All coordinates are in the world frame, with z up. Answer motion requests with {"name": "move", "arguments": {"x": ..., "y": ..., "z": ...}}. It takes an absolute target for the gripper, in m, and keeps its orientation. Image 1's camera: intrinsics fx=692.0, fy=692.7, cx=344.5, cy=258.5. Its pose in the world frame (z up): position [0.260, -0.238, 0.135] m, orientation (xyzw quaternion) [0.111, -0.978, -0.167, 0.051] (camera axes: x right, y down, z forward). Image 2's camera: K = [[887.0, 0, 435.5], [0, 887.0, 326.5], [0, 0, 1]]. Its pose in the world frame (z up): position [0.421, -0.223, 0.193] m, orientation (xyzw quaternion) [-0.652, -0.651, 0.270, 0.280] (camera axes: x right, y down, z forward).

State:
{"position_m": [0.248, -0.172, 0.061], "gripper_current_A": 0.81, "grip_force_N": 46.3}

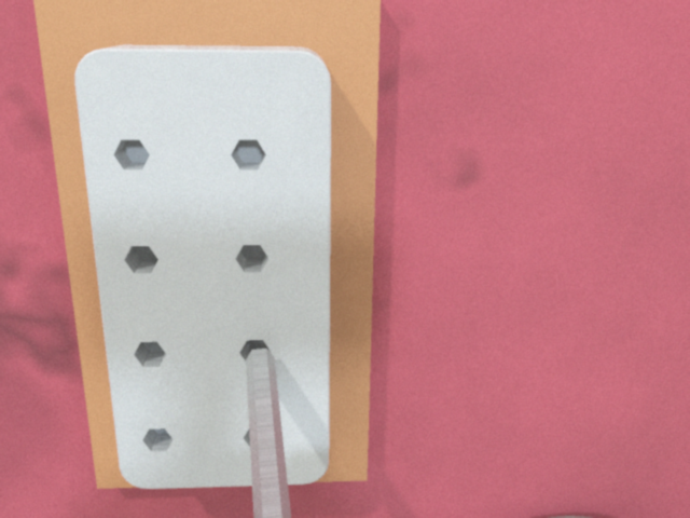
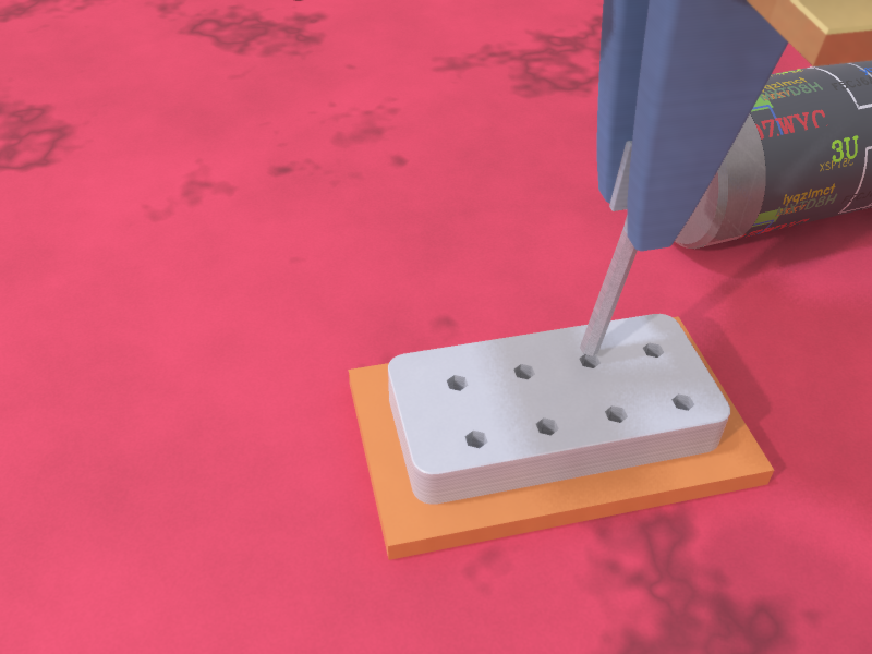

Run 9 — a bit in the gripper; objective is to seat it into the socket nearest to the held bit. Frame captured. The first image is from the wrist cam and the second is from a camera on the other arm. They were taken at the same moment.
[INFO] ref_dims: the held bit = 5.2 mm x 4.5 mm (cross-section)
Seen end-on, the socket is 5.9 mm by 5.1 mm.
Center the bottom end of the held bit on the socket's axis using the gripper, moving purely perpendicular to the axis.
{"name": "move", "arguments": {"x": 0.249, "y": -0.171, "z": 0.061}}
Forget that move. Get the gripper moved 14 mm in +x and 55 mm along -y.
{"name": "move", "arguments": {"x": 0.262, "y": -0.227, "z": 0.061}}
